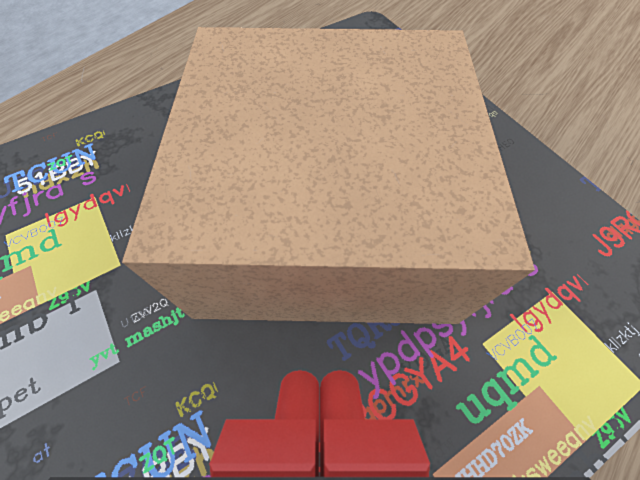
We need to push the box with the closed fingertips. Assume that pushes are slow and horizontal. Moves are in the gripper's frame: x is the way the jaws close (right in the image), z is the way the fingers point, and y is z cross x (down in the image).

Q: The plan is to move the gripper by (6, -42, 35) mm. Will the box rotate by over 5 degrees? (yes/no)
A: no
